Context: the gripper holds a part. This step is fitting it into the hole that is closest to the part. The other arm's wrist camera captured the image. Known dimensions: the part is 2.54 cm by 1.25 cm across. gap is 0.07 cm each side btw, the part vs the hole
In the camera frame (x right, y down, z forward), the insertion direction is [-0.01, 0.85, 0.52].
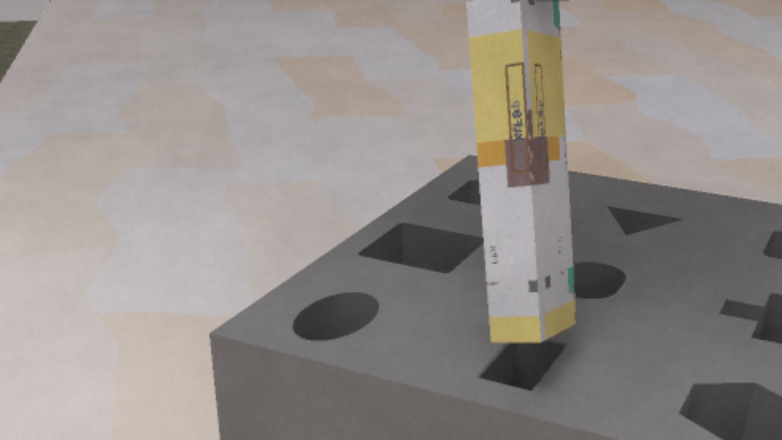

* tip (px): [534, 332]
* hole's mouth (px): [523, 359]
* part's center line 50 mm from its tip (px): [521, 120]
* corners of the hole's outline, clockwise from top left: [517, 332], [566, 343], [530, 389], [478, 376]
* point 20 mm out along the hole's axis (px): [529, 287]
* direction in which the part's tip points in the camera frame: [0.09, 0.97, 0.22]
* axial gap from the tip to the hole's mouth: 11 mm
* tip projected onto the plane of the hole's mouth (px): [531, 371]
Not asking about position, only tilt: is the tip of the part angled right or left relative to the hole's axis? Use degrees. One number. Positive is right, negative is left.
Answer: 8
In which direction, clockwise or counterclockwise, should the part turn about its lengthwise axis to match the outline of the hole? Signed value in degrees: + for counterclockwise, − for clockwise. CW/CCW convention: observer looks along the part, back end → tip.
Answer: 1
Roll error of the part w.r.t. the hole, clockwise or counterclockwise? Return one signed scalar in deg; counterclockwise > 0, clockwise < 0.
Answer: -1
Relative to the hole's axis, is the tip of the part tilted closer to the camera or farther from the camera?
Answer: closer
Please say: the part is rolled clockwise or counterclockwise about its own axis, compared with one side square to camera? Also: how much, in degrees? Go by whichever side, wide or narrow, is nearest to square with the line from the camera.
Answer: clockwise, 21°
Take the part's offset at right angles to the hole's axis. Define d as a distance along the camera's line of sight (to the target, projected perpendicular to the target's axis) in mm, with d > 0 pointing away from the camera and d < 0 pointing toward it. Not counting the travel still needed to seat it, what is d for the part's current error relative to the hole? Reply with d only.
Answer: -6
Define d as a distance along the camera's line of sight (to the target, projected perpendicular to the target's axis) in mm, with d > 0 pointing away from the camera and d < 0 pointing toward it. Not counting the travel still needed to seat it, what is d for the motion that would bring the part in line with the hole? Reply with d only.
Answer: 6
